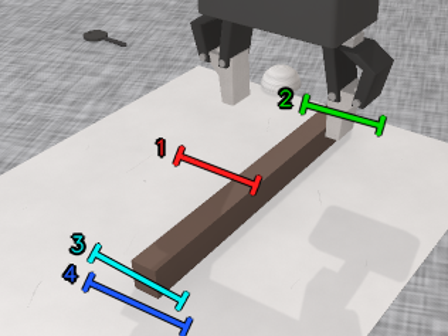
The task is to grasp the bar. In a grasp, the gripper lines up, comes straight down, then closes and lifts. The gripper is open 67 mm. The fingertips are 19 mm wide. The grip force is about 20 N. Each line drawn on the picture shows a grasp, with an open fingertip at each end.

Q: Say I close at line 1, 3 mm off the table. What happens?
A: A finger hits the bar on the way in.
